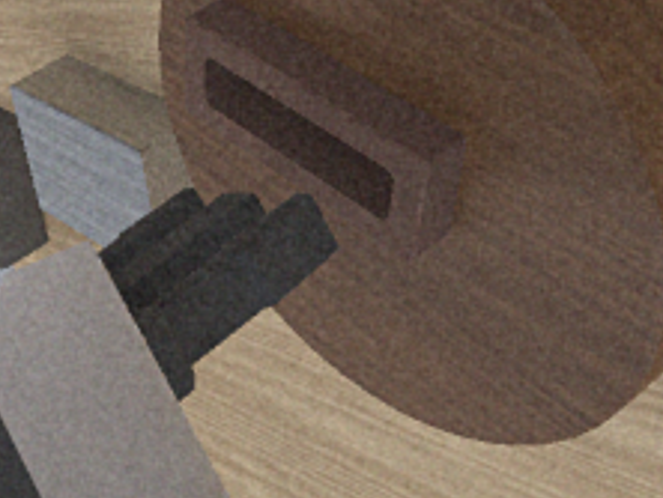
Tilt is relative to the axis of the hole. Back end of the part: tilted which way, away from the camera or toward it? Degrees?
Away from the camera, 5°

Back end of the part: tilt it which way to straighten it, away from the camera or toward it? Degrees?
Toward the camera, 5°

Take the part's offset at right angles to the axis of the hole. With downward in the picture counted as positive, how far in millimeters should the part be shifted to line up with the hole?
-6.1 mm

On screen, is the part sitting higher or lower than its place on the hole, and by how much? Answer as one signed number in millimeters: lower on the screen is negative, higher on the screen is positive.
-6.1 mm

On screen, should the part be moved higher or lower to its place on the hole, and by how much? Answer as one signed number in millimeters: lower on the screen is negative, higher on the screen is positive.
+6.1 mm

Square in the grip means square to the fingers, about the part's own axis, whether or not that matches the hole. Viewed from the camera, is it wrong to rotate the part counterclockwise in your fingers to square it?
Yes

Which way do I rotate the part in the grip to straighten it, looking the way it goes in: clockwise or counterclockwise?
clockwise

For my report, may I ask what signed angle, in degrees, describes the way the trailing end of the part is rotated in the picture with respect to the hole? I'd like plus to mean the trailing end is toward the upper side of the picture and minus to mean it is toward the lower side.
-4°

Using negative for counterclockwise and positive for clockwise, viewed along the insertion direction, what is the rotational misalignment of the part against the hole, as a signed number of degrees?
-35°

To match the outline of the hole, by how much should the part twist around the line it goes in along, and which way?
Clockwise, 35°.

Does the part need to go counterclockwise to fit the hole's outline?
No
